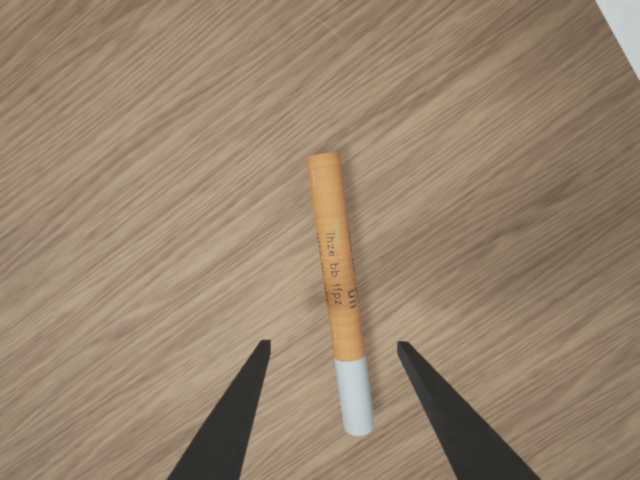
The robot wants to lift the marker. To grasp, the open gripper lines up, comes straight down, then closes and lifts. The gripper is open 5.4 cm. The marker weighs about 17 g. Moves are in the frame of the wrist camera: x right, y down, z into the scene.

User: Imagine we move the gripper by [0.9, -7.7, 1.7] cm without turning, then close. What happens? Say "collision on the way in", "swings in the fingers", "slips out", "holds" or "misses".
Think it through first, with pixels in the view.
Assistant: Open fingertips: [295, 172] and [408, 174]
Their height above the table: 0.7 cm
Way in: clear.
The fingers overlap it by 0.9 cm from their tips.
Width at the pads: 1.5 cm
Once gripped, the pads press on it head-on.
Weight: about 17 g
Center of mass: [342, 298], 6.3 cm horizontally from the middle of where it's gripped
The pads can hold that.
Answer: holds

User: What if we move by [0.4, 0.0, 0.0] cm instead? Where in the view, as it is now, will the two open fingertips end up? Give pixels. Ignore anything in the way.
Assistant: [281, 345] and [407, 346]

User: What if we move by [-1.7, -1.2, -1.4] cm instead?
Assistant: [221, 323] and [360, 325]

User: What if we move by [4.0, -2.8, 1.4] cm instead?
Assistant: [360, 275] and [475, 277]

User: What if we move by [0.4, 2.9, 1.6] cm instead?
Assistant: [283, 396] and [397, 397]

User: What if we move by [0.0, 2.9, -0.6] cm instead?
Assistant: [269, 420] and [400, 421]
